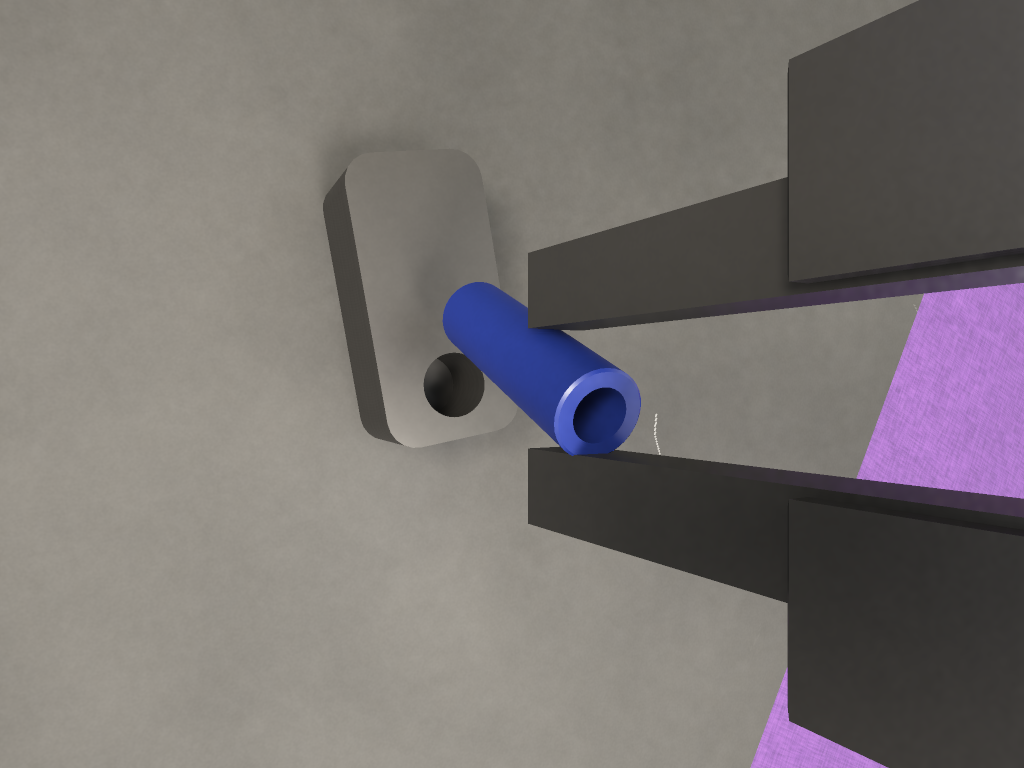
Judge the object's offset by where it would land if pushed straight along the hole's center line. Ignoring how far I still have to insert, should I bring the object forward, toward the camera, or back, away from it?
I should bring it back.
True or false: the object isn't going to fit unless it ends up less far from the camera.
False
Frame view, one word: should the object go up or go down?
down
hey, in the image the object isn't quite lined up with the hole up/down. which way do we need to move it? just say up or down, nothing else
down
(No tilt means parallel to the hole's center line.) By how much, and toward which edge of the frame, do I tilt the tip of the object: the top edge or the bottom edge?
21.4° toward the bottom edge
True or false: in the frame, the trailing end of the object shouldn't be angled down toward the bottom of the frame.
True
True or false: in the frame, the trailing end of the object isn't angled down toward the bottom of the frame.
False
